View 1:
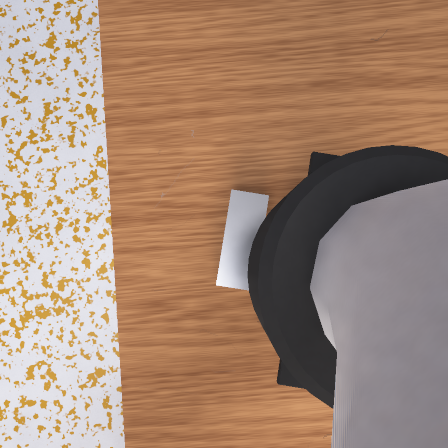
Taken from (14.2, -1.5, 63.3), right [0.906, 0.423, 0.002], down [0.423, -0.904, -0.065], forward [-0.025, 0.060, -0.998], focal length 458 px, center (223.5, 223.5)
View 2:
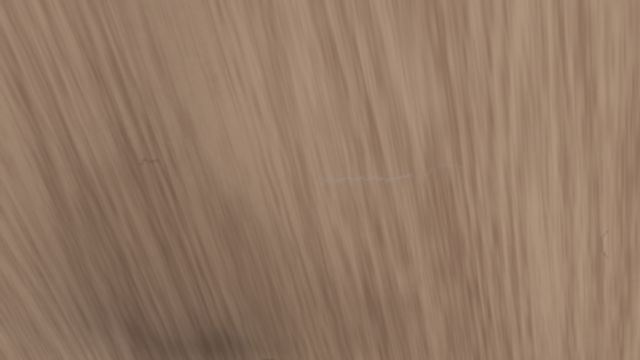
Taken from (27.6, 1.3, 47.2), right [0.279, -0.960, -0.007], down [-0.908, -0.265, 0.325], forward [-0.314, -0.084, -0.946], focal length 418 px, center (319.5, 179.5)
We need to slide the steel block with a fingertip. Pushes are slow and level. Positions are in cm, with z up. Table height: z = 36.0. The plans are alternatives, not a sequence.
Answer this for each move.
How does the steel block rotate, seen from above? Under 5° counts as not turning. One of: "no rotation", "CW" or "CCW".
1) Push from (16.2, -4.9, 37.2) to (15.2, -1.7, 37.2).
no rotation
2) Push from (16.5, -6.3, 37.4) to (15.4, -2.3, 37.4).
no rotation
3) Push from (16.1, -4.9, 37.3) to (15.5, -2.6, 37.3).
no rotation
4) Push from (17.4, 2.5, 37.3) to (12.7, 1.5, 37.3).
CCW
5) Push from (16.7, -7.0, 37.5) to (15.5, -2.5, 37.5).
no rotation
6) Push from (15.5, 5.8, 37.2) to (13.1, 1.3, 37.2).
CCW
